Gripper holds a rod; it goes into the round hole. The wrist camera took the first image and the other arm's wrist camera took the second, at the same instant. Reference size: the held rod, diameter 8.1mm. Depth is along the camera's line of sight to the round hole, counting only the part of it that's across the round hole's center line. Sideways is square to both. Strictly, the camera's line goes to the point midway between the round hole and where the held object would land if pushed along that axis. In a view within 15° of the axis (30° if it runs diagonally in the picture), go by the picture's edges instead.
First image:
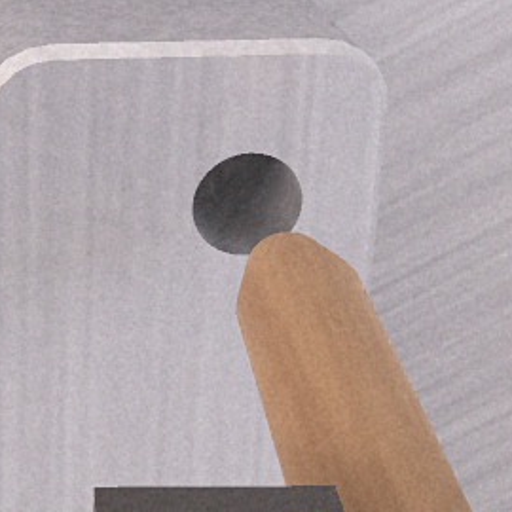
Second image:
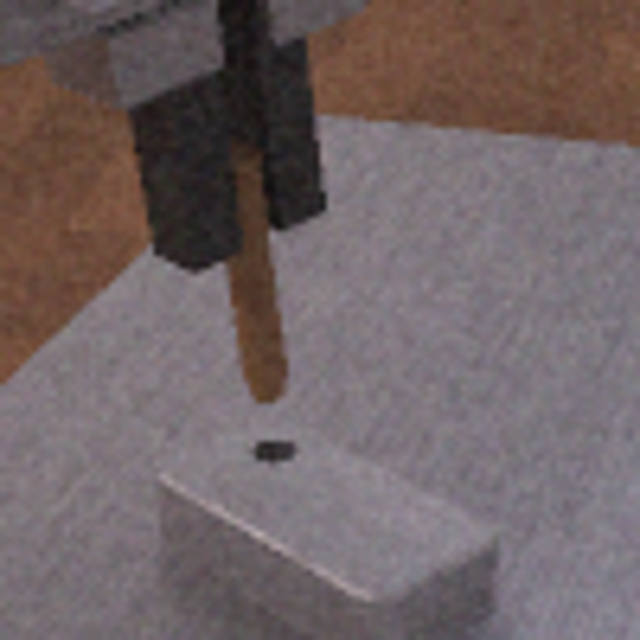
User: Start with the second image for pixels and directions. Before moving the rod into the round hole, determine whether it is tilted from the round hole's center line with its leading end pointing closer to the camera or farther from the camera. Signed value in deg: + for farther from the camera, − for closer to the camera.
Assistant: 3
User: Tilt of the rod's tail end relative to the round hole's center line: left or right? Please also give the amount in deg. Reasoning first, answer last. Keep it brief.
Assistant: Leading end at [268, 395]
30 mm back along its center line: [246, 244]
If it were straight, that would be at [260, 238]
The difference has a component of 13.8 px left
At about 5.96 px/mm, that's 13.8 / 5.96 = 2.3 mm
Its tail end leans asin(2.3 / 30) = 4° that way, so its leading end points right
Final answer: 4 degrees left
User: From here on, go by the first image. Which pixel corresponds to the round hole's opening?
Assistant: [247, 204]
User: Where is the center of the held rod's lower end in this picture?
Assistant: [286, 268]
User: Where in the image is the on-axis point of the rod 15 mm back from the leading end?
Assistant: [335, 395]
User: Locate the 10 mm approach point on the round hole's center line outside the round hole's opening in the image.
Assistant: [284, 268]
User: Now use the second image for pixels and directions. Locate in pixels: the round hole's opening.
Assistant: [275, 451]
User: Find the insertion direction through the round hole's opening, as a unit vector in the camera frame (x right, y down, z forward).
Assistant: [0.00, 0.87, 0.49]
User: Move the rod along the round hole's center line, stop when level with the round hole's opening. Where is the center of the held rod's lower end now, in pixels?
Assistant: [271, 450]
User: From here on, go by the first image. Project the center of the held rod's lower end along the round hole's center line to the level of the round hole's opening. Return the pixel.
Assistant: [244, 196]
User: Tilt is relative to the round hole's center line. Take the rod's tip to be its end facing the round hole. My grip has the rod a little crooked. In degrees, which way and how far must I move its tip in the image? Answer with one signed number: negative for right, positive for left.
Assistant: 5°
